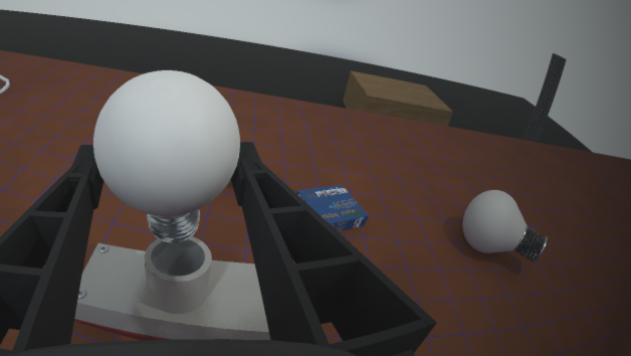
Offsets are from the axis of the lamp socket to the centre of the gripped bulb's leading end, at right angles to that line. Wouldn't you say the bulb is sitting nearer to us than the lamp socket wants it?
No
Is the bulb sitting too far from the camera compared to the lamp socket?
Yes
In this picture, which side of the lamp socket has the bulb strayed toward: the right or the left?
It has strayed toward the left.
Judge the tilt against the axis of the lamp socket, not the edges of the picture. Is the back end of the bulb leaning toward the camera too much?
Yes
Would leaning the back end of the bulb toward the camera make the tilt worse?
Yes
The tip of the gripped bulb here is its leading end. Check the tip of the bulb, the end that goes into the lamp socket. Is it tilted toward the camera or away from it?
Away from it
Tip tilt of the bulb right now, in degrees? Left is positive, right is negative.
-2°
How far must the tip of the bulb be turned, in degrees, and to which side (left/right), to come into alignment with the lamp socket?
2 degrees, left
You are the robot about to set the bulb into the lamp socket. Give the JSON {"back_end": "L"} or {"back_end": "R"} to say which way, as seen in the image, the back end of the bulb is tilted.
{"back_end": "L"}
